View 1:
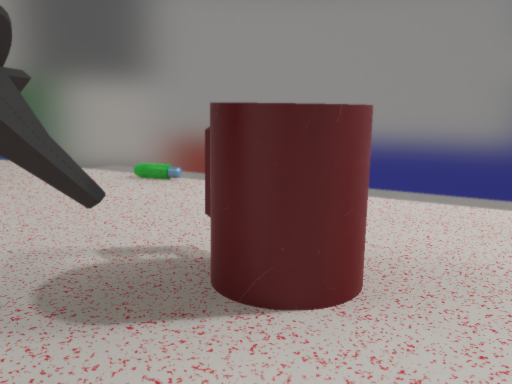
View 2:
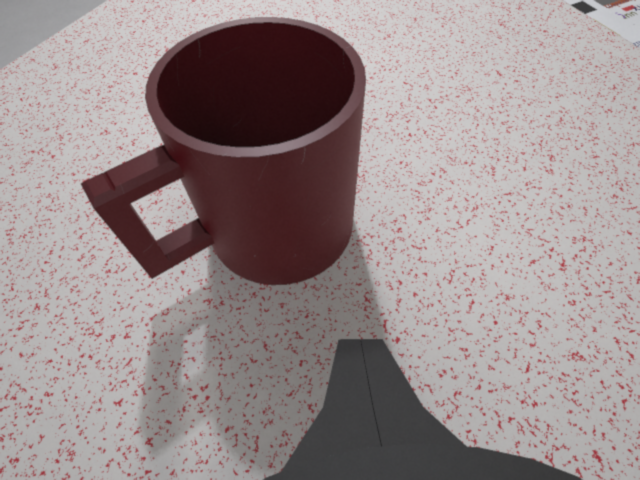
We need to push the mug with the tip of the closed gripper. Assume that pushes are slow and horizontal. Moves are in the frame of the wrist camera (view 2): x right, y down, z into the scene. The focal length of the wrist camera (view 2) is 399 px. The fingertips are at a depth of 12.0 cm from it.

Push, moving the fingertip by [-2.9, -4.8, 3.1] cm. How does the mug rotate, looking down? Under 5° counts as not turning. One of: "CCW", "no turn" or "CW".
no turn

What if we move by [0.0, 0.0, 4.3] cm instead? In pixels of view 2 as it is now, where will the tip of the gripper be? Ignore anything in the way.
[349, 316]

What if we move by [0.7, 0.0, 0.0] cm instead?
[383, 345]
